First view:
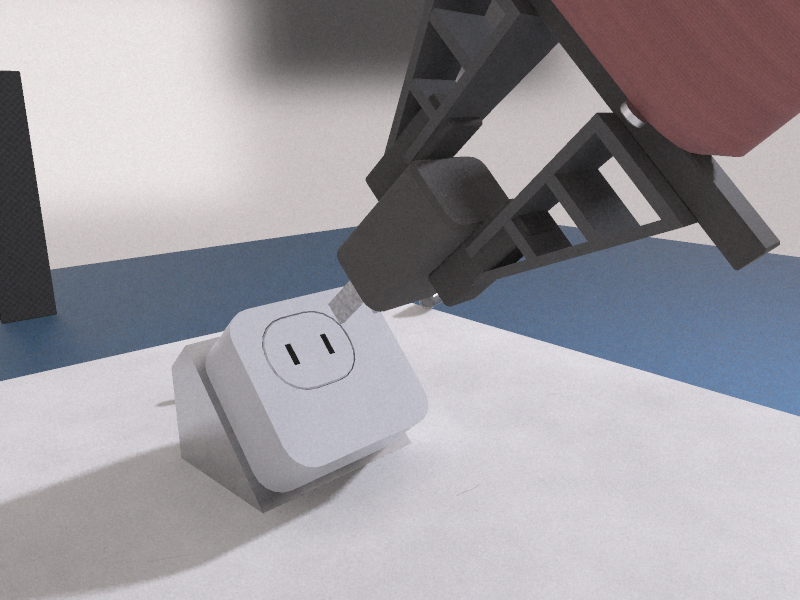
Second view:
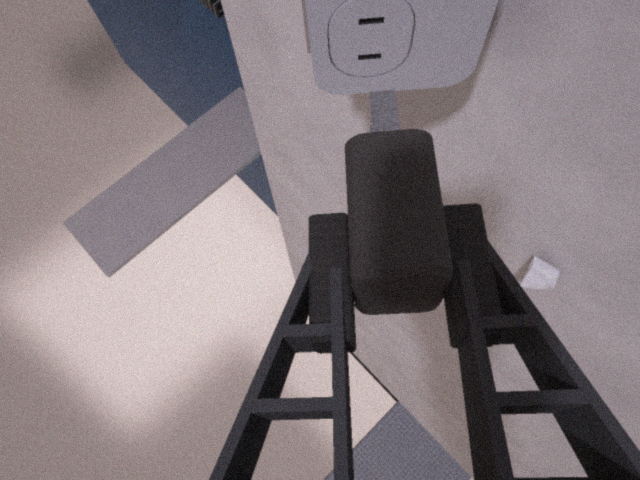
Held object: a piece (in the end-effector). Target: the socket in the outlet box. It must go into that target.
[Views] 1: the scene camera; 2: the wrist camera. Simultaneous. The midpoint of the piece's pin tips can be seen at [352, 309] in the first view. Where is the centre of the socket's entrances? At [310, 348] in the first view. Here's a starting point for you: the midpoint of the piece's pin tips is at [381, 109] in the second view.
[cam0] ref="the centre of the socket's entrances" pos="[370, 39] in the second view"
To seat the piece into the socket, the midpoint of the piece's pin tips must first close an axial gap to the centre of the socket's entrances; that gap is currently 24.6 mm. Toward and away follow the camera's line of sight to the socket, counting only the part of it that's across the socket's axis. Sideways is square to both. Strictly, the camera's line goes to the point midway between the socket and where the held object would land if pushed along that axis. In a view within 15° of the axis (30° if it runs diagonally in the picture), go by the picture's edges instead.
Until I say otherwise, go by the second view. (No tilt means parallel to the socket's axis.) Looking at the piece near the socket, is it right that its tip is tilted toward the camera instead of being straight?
No

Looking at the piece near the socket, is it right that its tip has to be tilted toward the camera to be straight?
Yes

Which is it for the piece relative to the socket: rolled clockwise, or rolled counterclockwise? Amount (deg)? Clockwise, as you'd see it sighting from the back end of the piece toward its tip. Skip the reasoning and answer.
Counterclockwise, 2°

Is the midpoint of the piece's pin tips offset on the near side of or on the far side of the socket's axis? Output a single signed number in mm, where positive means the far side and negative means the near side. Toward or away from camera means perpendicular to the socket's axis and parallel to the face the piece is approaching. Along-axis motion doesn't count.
-0.5

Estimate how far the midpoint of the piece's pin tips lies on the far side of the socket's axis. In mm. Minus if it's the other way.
-0.5

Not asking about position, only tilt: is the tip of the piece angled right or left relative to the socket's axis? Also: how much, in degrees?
Right, 1°

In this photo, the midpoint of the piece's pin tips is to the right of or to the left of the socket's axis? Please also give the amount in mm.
Right, 1.0 mm

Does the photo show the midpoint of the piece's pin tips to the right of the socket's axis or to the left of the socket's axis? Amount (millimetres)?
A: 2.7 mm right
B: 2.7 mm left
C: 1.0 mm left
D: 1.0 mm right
D

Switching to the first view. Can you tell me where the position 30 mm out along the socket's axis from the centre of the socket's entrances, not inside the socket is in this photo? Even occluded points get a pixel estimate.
[358, 296]

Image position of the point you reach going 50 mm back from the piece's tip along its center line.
[465, 191]

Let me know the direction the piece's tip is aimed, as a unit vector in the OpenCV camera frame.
[-0.55, 0.53, 0.64]

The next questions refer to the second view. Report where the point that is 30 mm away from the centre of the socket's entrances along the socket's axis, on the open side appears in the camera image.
[379, 128]

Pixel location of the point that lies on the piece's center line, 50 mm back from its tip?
[399, 293]

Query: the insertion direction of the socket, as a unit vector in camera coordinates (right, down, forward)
[-0.03, -0.92, 0.38]

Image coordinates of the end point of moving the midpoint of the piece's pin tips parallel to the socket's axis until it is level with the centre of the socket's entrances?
[374, 37]

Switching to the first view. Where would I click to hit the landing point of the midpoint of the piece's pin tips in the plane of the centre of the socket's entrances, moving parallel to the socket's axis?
[313, 351]

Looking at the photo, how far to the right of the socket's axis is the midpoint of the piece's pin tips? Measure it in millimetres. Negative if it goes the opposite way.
+1.1
